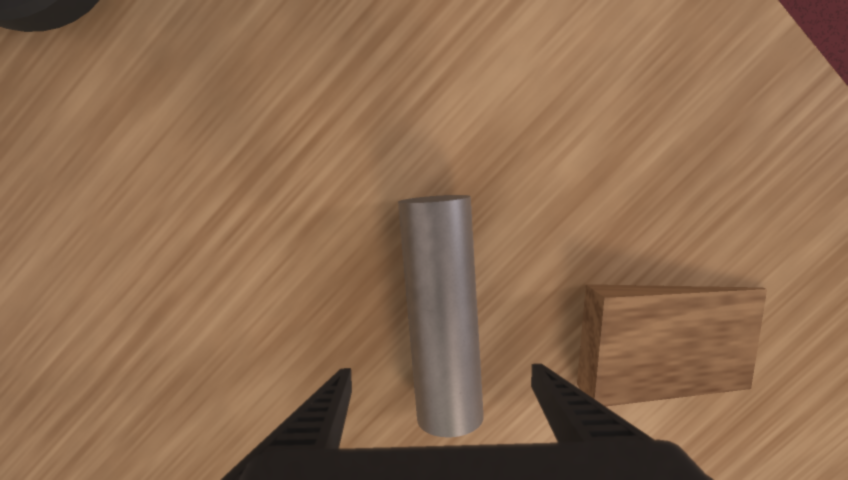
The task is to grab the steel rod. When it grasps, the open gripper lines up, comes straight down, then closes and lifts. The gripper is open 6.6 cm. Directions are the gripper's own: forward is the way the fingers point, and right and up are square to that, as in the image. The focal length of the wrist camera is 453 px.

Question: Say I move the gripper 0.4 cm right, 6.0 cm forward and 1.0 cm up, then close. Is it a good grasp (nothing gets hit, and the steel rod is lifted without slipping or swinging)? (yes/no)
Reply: yes
